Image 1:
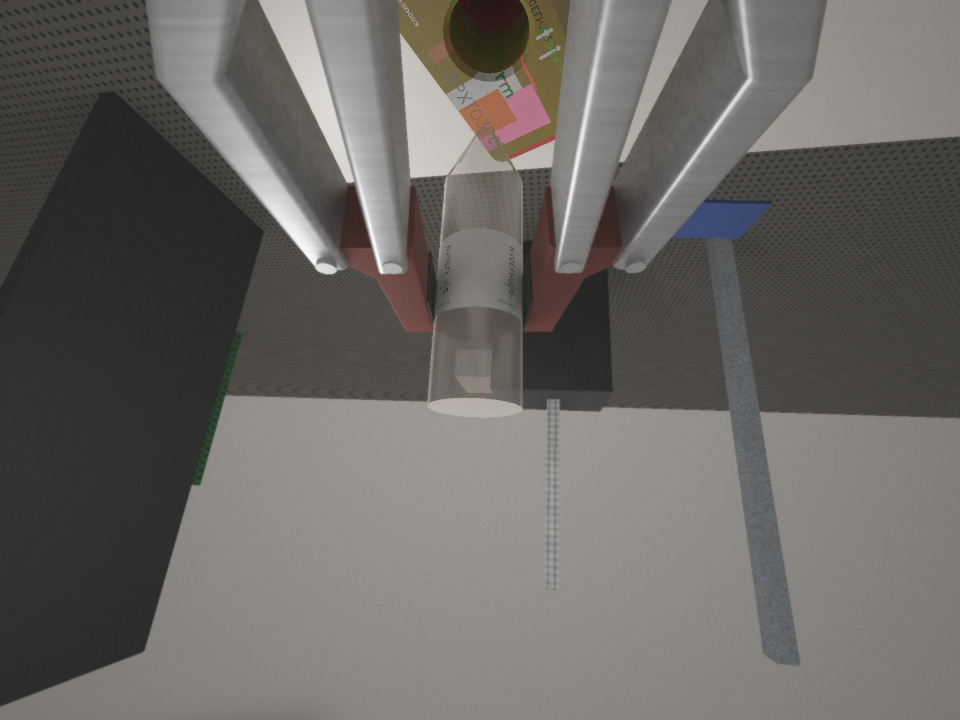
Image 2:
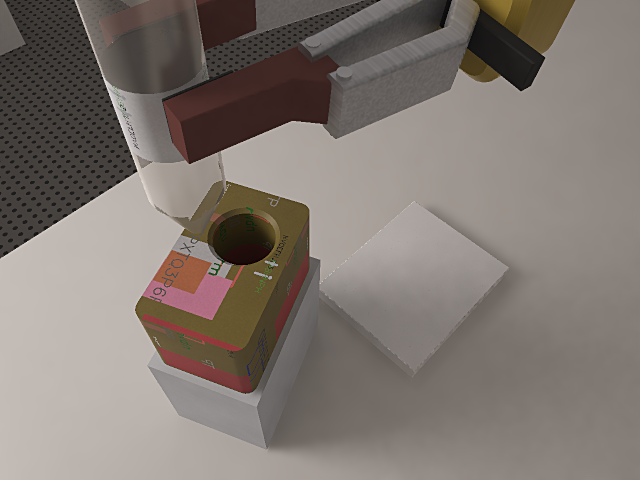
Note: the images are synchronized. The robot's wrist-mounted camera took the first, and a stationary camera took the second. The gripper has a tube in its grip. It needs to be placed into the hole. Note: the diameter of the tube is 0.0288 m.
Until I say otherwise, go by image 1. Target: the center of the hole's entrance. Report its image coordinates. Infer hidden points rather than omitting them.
(488, 37)
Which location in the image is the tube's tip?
(485, 134)
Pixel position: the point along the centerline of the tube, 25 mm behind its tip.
(483, 186)
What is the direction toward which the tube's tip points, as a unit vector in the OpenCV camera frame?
[0.04, -0.95, 0.32]
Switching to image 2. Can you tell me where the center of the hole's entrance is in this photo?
(243, 235)
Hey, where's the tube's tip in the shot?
(197, 226)
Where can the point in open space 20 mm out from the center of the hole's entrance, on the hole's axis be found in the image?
(239, 208)
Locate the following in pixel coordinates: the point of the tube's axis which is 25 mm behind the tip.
(186, 187)
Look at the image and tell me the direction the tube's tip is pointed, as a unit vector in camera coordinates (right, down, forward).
[-0.04, 0.56, 0.83]
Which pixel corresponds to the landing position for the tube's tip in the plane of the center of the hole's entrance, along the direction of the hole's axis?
(206, 258)
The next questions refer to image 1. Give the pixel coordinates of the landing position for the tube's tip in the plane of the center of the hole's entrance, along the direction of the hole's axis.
(489, 90)
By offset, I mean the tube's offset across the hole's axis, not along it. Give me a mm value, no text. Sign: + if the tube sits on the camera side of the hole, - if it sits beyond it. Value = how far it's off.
-20
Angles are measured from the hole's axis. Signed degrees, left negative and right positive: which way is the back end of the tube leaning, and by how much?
+1.8°
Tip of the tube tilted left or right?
Left
